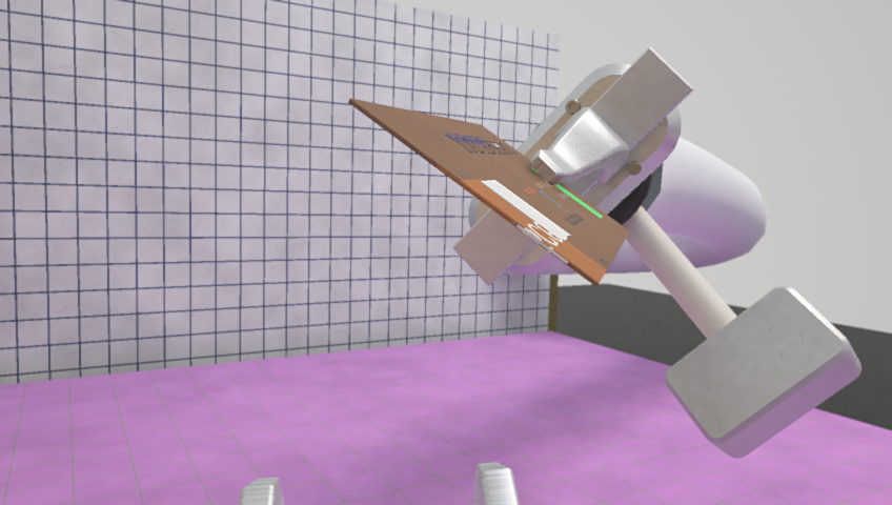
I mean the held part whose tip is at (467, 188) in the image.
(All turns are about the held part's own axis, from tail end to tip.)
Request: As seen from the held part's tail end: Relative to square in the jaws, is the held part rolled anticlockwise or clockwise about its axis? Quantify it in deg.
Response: 9.8° clockwise

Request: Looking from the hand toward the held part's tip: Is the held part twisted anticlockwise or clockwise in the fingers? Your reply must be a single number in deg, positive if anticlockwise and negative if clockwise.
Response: -9.8

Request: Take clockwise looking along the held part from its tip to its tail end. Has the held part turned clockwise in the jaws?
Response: No
